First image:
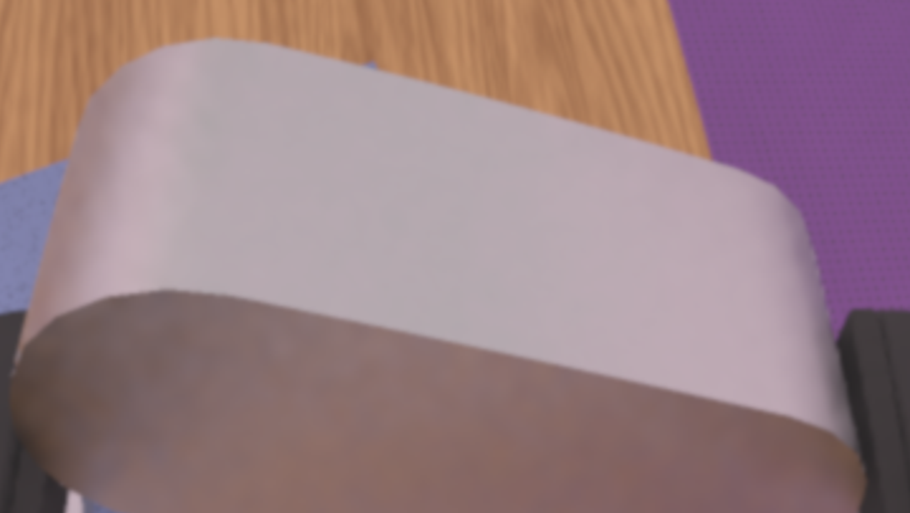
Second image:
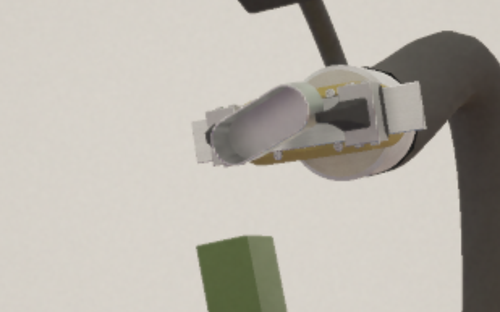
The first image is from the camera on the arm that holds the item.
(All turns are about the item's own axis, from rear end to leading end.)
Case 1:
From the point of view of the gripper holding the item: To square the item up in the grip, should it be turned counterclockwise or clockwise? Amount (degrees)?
counterclockwise, 19°
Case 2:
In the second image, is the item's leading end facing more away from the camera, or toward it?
toward
